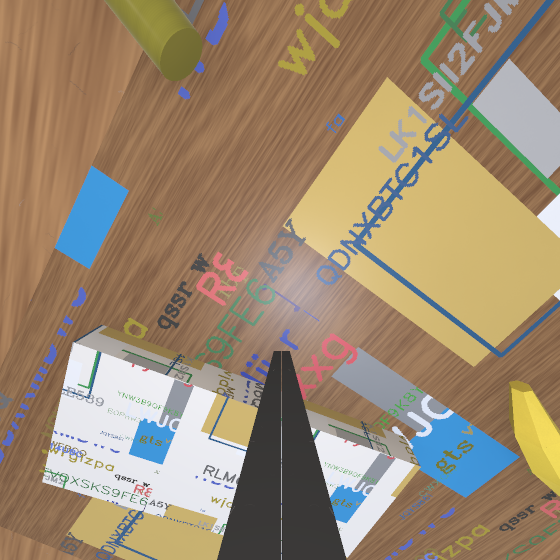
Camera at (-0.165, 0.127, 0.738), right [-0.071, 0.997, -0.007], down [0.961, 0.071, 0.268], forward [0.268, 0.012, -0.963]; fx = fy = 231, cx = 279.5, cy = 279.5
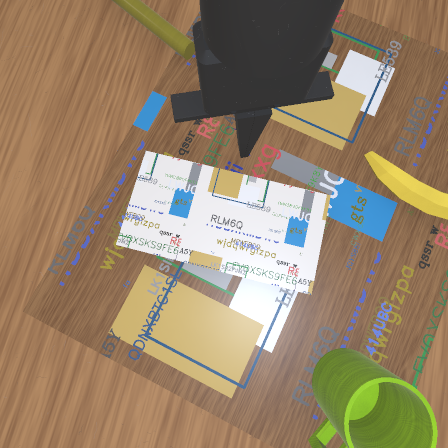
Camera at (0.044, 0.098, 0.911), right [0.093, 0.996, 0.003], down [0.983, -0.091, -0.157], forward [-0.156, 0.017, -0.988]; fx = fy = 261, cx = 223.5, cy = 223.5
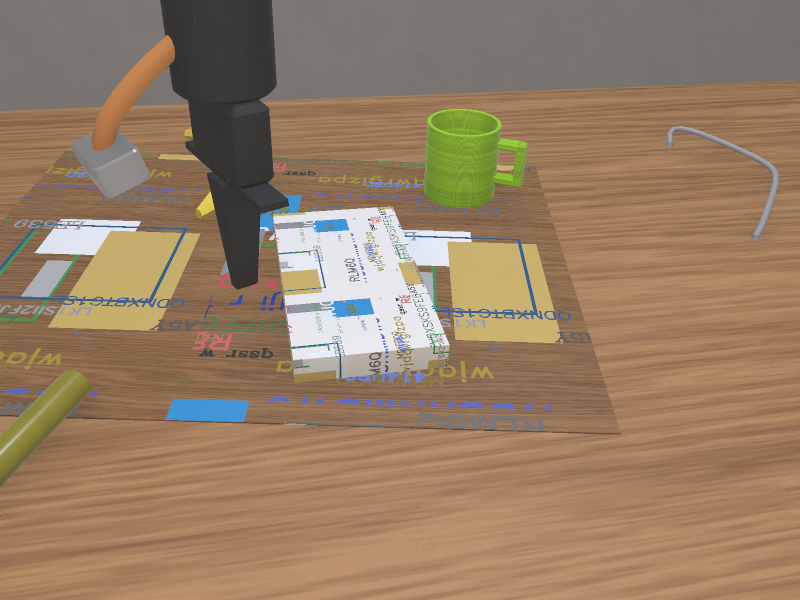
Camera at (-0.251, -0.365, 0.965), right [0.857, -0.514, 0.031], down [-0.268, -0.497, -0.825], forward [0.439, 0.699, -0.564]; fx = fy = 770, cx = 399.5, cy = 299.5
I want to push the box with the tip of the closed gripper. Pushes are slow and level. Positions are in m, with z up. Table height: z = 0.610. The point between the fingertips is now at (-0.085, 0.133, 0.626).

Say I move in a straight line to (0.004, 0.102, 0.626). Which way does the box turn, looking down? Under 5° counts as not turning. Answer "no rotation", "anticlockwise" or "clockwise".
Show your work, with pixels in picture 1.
The push goes from (281, 363) to (225, 477).
In picture 1, it goes mostly down.
The center of mass is at (231, 458). Projected to the push's height, it's at (229, 466).
The push's line passes through the center of mass.
Pushing down, through the center of mass, slides it with almost no turn.
Answer: no rotation
